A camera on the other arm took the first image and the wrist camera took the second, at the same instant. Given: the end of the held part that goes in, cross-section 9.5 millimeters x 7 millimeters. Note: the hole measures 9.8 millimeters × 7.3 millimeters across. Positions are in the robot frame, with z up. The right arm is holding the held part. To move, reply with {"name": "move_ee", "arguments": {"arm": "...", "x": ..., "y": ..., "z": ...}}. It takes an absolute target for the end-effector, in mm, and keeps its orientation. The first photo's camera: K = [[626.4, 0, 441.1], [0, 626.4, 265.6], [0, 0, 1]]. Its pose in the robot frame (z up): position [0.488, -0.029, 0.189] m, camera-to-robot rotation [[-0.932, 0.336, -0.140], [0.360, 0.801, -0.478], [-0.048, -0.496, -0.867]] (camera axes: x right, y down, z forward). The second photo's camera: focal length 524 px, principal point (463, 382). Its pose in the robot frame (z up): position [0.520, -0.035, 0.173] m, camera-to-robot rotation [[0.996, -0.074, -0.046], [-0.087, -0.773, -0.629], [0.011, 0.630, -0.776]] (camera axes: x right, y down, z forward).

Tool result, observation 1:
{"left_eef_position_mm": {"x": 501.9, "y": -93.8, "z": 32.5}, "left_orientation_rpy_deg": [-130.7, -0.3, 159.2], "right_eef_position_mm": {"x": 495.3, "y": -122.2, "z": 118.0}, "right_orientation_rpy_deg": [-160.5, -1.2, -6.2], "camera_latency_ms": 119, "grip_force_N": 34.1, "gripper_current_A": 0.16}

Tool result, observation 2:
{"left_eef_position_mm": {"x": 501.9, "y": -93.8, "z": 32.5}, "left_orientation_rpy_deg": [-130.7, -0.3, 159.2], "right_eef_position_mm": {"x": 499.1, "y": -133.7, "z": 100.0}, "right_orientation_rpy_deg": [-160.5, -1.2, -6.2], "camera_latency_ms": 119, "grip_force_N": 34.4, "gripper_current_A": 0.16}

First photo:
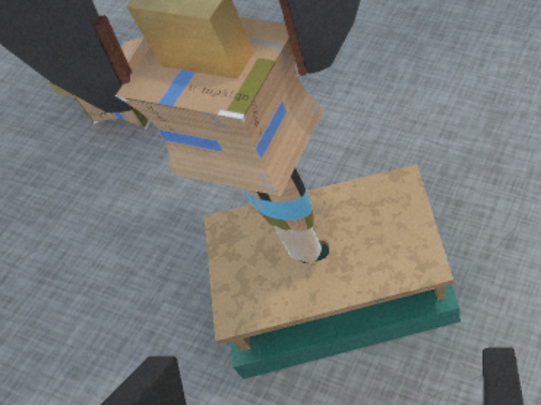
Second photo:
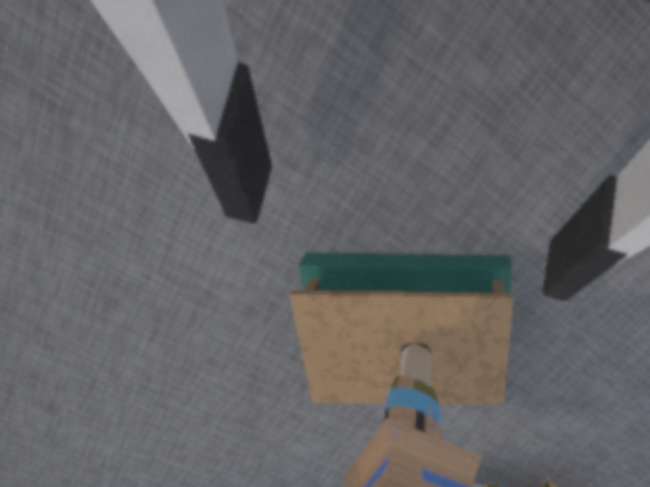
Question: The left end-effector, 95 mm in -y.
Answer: {"name": "move_ee", "arguments": {"arm": "left", "x": 501.9, "y": -188.8, "z": 32.5}}

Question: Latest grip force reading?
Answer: 34.4 N

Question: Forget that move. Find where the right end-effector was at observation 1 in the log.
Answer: {"x": 495.3, "y": -122.2, "z": 118.0}

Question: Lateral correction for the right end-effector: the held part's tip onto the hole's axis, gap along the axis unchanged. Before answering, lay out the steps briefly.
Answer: Now at {"x": 499.1, "y": -133.7, "z": 100.0}
Move by {"x": -1.5, "y": -4.4, "z": 0.0}
x: 499.1 - 1.5 = 497.6
y: -133.7 - 4.4 = -138.1
z: 100.0 + 0.0 = 100.0
So: {"name": "move_ee", "arguments": {"arm": "right", "x": 497.6, "y": -138.1, "z": 100.0}}
